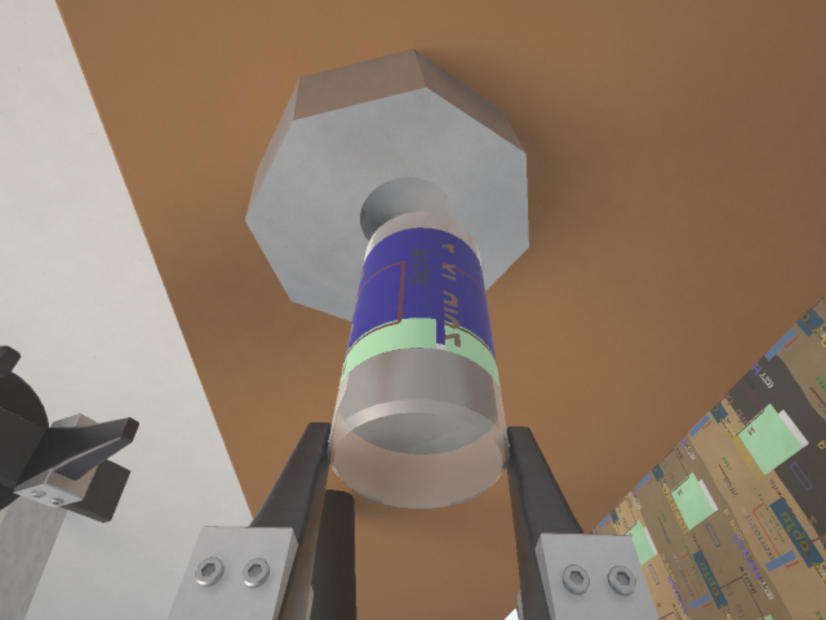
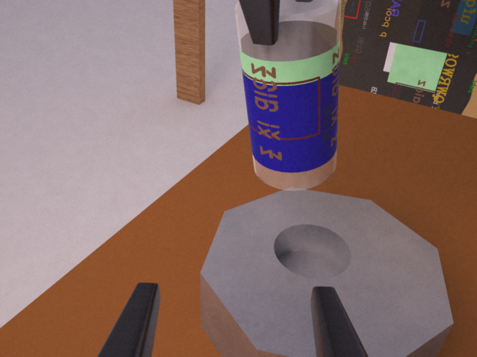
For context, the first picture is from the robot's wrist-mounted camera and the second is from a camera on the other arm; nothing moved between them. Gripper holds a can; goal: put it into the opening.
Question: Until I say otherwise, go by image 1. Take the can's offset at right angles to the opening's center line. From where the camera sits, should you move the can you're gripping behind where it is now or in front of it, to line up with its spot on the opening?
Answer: Behind
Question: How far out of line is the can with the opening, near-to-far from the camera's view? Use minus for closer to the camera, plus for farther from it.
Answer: -18.3 mm
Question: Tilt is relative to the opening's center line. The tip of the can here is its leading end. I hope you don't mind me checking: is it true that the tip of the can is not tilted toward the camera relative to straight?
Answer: Yes
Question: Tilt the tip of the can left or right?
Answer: Left
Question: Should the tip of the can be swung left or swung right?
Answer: It should be swung left.
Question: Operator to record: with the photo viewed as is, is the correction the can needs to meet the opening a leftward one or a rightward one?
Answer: Leftward
